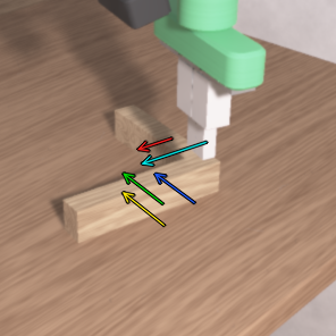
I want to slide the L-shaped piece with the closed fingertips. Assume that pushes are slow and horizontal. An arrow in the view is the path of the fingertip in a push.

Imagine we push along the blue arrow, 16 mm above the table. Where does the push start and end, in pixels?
From [194, 202] to [155, 174]

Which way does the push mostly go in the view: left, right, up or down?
left

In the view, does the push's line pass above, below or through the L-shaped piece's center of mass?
Through it

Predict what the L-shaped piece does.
It slides along with almost no turn.
